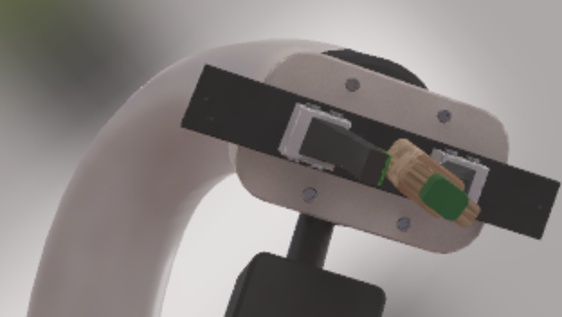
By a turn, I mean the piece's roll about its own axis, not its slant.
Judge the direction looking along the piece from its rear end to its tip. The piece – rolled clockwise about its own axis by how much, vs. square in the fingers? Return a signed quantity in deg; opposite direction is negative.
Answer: -18
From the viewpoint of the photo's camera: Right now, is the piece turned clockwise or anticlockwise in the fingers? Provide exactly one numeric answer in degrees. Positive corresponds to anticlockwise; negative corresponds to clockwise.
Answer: -18
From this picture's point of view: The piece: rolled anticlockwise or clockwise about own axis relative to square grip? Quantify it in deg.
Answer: clockwise, 18°
